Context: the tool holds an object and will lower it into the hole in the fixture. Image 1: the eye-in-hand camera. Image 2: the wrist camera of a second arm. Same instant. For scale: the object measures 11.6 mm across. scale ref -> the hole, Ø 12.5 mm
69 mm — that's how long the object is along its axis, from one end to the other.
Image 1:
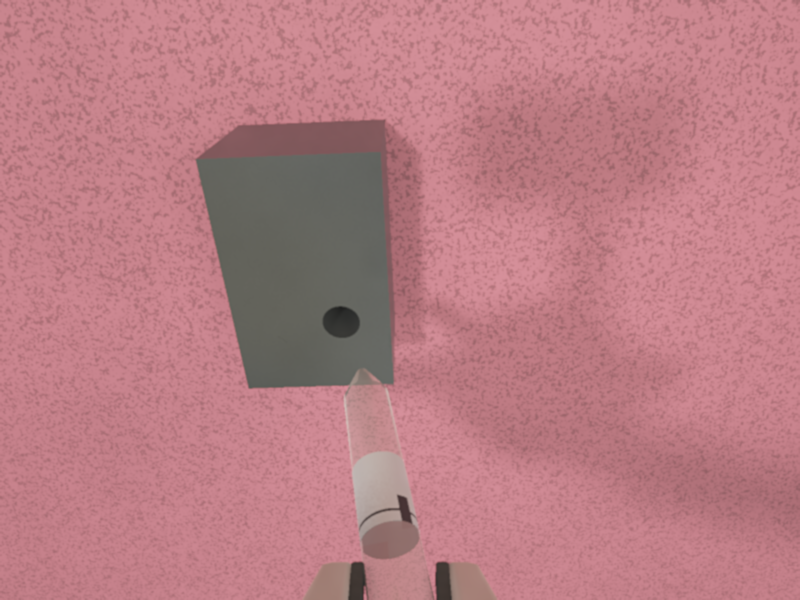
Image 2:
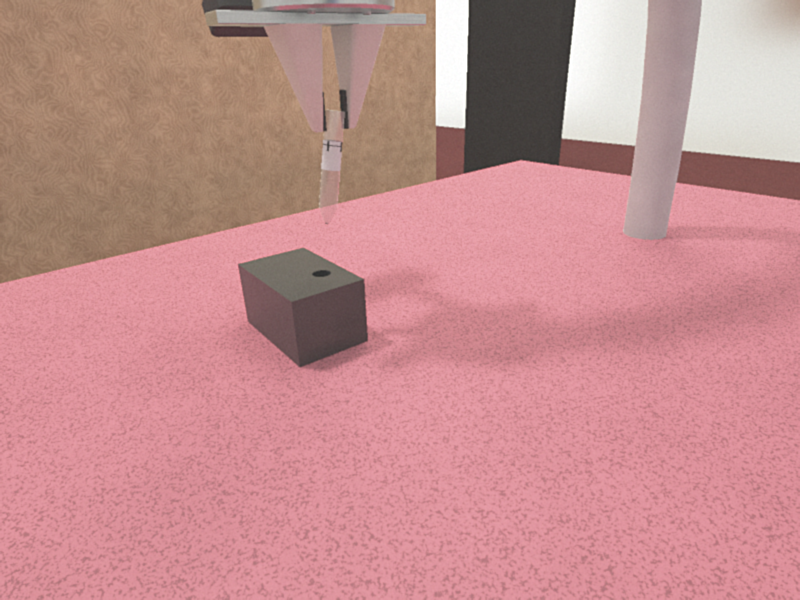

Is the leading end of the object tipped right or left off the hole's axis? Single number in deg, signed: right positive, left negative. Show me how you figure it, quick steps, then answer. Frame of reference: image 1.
Leading end at (362, 372)
50 mm back along its center line: (388, 531)
If it were straight, that would be at (346, 530)
The difference has a component of 42.8 px right
At about 5.11 px/mm, that's 42.8 / 5.11 = 8.4 mm
Its tail end leans asin(8.4 / 50) = 10° that way, so its leading end points left
=> -10

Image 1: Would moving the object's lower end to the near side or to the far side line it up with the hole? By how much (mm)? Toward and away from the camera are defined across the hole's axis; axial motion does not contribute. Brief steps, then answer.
Image 1: leading end at (362, 372), hole at (341, 322)
Image 2: leading end at (326, 223), hole at (321, 273)
Let g be the gap along the axis, d the offset away from image 1's camera, and s the offset to the right in image 1
s ≈ 8.3 mm
In image 1 it looks 12.6 mm out along the axis: 0.54 g + 0.84 d - 0.04 s = 12.6
In image 2 it looks 31.9 mm out along the axis: 0.93 g - 0.36 d + 0.1 s = 31.9
Solving: g = 31.5 mm, d = -4.9 mm
=> 4.9 mm to the far side

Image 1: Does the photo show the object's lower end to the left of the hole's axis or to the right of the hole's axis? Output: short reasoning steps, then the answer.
Leading end at (362, 372), hole at (341, 322)
Gap along the axis ≈ 31.6 mm
Pushed straight in, it lands at (368, 313)
Its miss has a component of 25.4 px right
Scale that way ≈ 3.04 px/mm
Offset = 25.4 / 3.04 = 8.4 mm
=> right
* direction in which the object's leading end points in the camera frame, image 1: [-0.17, -0.51, 0.85]
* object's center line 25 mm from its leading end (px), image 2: (329, 185)
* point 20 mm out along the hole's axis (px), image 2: (318, 244)
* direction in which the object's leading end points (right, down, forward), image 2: [-0.12, 0.92, 0.36]
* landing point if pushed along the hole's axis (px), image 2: (331, 268)

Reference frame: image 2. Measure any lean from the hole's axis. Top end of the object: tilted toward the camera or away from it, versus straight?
Away
